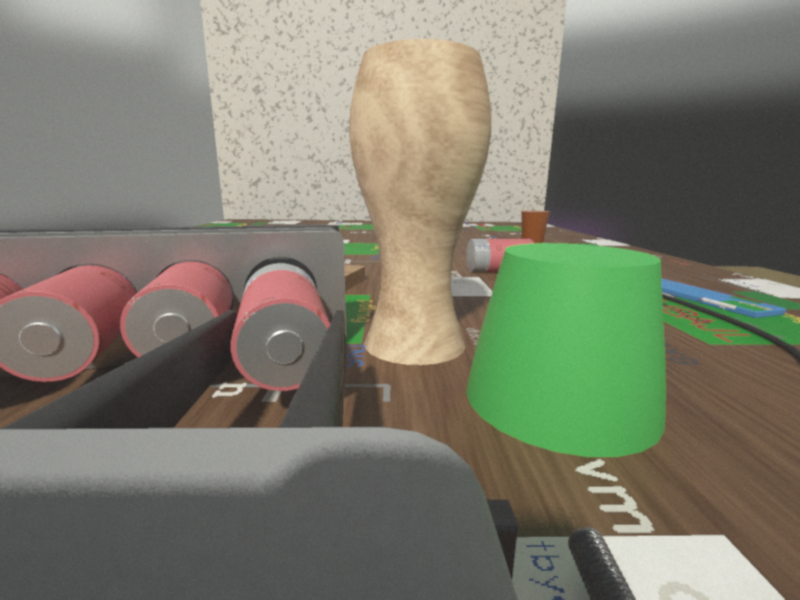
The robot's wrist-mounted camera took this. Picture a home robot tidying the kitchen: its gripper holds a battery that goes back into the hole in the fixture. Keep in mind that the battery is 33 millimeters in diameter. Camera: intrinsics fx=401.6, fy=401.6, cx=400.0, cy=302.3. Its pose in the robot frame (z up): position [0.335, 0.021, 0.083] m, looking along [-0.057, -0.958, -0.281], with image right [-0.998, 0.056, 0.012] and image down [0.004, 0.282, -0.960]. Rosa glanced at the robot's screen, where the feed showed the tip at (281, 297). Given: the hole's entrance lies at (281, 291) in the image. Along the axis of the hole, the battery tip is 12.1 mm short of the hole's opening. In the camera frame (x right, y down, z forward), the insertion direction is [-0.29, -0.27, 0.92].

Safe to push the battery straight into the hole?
Yes. It's lined up and straight, so guide it straight in.
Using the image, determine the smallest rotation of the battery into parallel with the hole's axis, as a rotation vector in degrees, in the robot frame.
[0, 0, 0]
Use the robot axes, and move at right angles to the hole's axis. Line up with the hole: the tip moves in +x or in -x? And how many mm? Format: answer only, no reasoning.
-x, 0.4 mm
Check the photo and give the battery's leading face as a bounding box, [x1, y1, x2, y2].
[243, 263, 316, 331]
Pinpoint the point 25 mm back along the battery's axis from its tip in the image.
(282, 313)
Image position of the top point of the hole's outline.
(278, 256)
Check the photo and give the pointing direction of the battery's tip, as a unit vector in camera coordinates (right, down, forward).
[-0.29, -0.27, 0.92]
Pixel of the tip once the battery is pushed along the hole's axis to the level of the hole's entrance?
(281, 291)
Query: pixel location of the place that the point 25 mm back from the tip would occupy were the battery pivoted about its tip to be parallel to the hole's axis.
(282, 313)
